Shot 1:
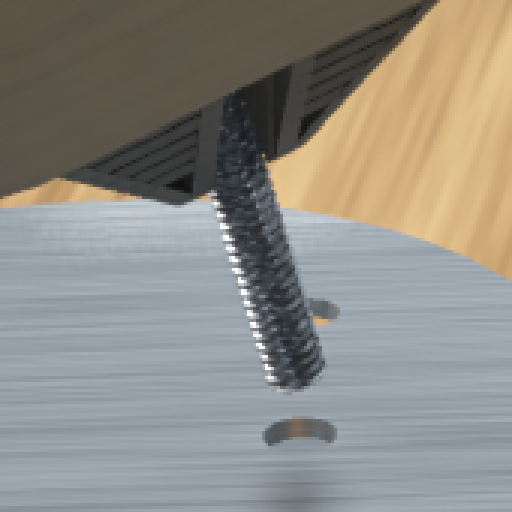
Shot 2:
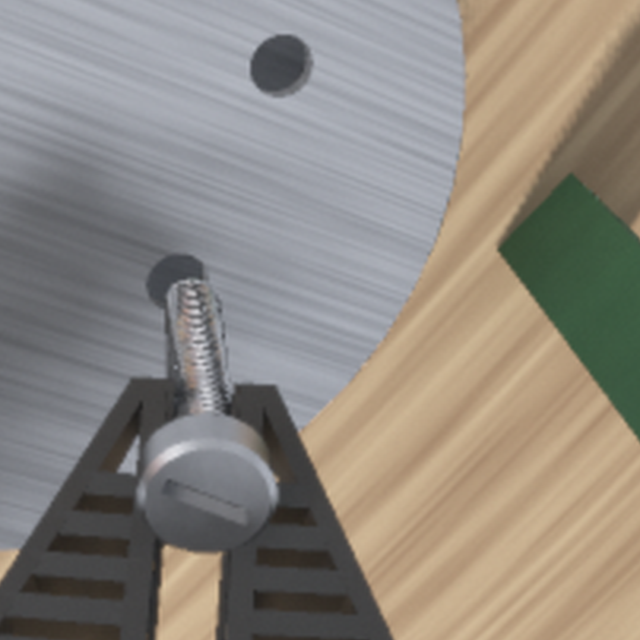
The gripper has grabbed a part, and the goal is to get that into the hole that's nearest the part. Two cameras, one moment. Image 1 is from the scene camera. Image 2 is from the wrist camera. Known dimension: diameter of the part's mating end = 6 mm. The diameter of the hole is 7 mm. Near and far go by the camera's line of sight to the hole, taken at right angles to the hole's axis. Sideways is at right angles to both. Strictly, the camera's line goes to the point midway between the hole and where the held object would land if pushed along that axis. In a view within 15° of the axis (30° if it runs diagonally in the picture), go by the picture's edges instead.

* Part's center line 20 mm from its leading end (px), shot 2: (199, 390)
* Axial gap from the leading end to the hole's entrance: 5.8 mm
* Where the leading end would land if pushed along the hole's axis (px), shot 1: (300, 432)
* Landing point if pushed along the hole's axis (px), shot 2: (179, 280)
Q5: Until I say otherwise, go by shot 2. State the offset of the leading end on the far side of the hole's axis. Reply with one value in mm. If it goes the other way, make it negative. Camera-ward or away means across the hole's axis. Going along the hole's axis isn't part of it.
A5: -0.2
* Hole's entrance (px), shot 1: (300, 434)
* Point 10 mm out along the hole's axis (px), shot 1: (295, 336)
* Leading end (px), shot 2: (192, 302)
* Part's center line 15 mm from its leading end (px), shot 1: (255, 236)
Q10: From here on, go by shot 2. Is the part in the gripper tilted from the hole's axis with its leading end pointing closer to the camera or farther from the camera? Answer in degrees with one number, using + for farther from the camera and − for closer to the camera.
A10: 7.2
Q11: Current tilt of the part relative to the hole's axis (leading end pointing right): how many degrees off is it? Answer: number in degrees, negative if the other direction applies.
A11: 10.3
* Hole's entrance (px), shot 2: (177, 282)
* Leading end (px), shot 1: (297, 376)
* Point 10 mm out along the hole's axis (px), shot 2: (200, 322)
